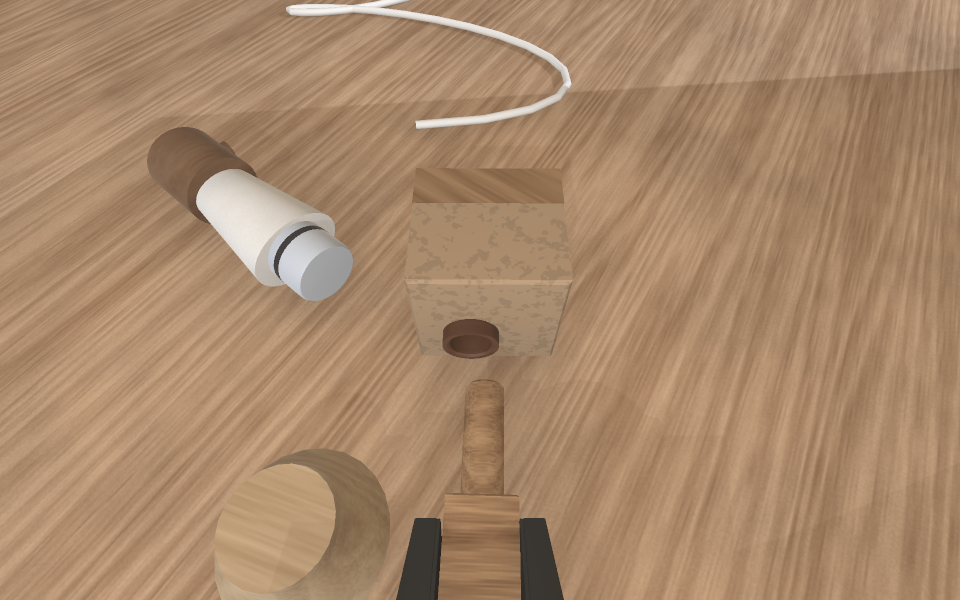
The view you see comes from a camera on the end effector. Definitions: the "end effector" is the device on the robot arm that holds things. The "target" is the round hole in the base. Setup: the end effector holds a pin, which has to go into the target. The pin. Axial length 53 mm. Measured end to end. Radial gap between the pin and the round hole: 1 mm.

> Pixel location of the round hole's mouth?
(470,346)
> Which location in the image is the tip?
(484,386)
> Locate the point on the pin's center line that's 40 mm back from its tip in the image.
(480,555)
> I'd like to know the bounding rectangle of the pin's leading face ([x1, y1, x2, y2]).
[468, 379, 501, 394]
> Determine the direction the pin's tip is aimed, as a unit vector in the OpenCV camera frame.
[0.03, -0.81, 0.59]
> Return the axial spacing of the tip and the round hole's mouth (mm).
12.0 mm
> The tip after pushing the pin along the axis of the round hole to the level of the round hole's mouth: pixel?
(484,346)
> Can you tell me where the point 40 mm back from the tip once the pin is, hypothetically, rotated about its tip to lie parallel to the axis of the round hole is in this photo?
(484,557)
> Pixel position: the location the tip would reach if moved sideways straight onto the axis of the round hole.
(469,386)
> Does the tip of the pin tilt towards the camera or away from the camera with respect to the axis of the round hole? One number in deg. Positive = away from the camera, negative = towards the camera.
3
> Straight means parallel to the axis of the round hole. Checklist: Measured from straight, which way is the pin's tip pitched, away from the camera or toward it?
The tip is pitched 3° away from the camera.
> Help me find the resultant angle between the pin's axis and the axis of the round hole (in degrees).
3°
